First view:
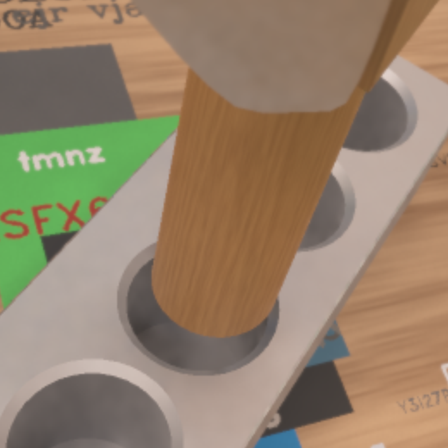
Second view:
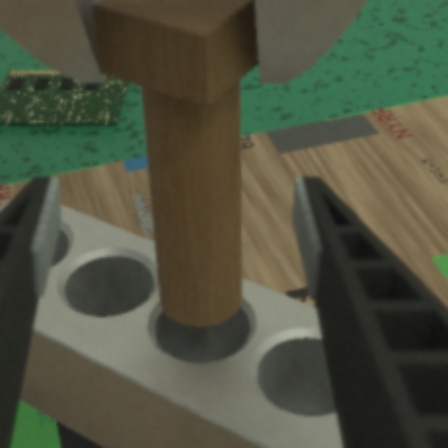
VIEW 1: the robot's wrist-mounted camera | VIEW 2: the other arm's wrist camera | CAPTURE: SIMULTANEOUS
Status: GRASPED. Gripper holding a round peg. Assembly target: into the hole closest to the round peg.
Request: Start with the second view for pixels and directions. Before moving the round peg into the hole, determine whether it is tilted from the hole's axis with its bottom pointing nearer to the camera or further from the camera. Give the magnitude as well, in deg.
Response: Further, 0.1 deg
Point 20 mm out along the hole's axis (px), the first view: (214, 249)
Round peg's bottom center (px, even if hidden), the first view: (213, 285)
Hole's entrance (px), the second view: (201, 322)
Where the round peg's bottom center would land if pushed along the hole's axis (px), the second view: (202, 318)
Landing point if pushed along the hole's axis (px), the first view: (208, 302)
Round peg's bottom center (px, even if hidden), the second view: (201, 301)
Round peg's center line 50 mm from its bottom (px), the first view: (262, 123)
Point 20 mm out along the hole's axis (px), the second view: (198, 273)
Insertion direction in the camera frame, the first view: [-0.26, 0.52, 0.81]
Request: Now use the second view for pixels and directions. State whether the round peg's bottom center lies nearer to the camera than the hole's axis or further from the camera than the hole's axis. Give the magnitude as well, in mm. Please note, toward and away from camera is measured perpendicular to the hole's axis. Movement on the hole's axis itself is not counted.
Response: Further, 1.8 mm
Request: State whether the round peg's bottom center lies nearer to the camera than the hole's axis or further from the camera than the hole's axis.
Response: Further
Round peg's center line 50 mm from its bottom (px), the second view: (194, 166)
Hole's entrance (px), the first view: (200, 301)
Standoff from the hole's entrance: 6.9 mm
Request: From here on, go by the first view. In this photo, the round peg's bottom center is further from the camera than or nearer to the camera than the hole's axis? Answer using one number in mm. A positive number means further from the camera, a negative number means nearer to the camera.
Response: 0.3
